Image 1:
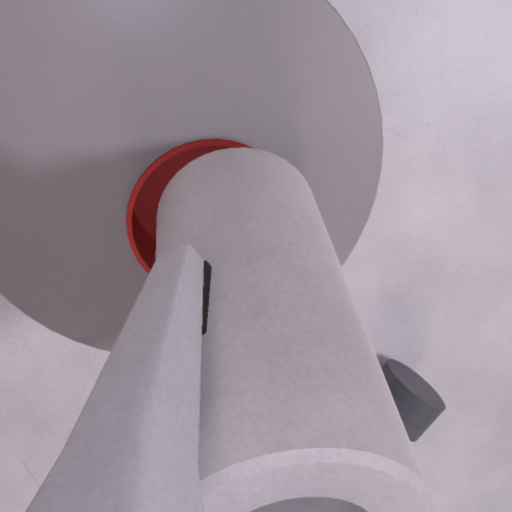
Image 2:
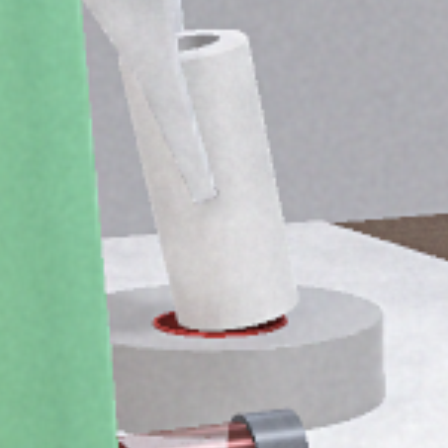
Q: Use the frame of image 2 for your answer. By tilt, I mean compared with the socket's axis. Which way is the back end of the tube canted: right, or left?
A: It's canted left.
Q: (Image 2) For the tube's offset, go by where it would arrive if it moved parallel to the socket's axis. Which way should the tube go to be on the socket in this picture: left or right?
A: left
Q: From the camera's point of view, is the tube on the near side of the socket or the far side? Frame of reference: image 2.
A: The near side.
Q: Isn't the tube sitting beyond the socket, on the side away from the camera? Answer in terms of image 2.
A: No
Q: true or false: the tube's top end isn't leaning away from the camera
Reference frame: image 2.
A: true
